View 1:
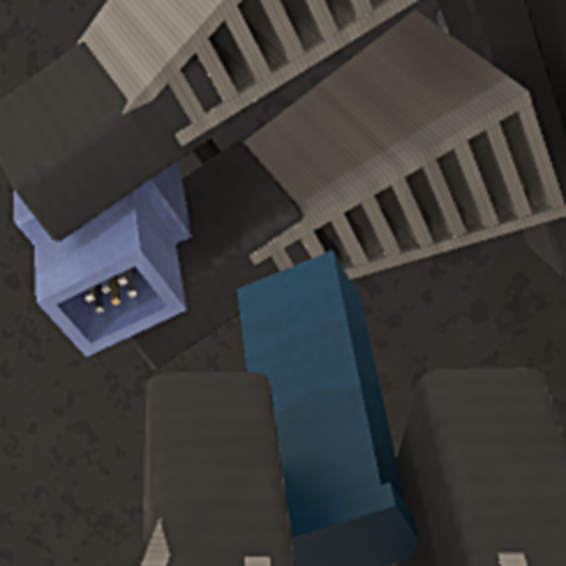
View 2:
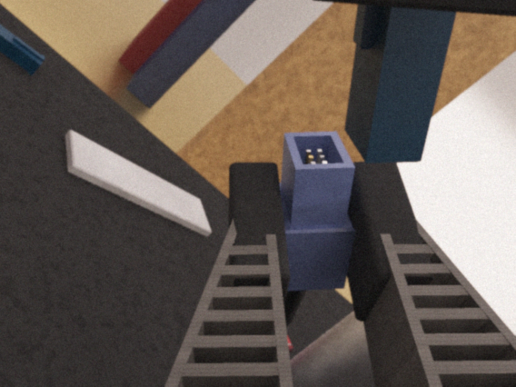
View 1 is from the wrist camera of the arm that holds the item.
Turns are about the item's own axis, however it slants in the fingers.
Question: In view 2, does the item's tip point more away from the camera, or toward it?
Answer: Away

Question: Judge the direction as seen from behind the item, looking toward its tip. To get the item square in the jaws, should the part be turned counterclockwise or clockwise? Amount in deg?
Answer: Clockwise, 30°

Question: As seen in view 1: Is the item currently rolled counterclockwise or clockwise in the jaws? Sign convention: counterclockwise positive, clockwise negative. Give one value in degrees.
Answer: 30

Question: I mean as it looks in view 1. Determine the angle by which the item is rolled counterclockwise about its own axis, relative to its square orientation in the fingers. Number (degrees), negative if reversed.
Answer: 30
